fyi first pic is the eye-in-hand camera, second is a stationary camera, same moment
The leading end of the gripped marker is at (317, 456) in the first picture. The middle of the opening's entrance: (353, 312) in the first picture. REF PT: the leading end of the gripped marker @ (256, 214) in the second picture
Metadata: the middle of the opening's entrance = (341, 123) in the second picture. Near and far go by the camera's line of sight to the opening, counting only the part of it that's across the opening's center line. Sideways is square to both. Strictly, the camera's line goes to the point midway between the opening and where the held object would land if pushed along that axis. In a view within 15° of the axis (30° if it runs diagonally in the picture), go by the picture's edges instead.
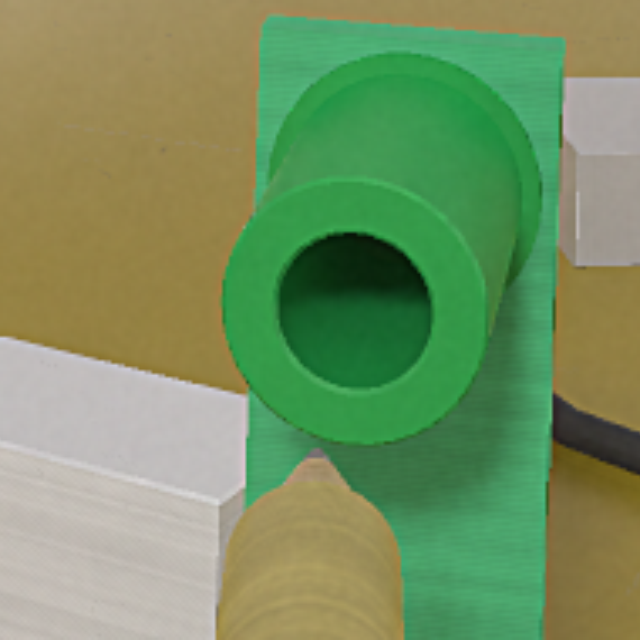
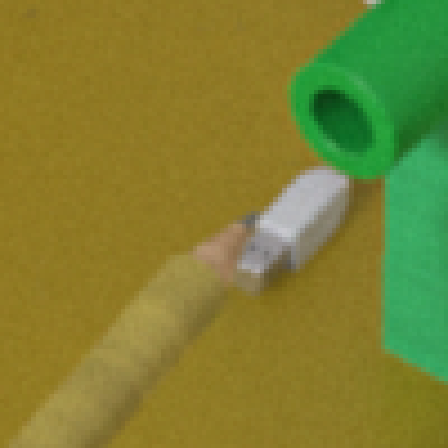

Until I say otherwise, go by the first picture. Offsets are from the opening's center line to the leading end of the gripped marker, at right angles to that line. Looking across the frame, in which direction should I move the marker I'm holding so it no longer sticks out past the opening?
To the left.
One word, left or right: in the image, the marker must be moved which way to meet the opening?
left
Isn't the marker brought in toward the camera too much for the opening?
No
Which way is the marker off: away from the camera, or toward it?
away
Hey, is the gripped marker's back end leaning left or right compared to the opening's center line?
right
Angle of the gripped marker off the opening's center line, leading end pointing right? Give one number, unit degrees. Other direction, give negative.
-7
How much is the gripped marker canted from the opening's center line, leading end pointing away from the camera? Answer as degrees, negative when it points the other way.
5
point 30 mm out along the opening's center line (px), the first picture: (299, 444)
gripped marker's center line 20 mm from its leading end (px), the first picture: (313, 560)
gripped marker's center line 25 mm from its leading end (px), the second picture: (186, 296)
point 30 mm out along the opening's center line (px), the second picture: (240, 213)
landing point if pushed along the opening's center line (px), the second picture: (345, 134)
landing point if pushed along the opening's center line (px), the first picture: (363, 337)
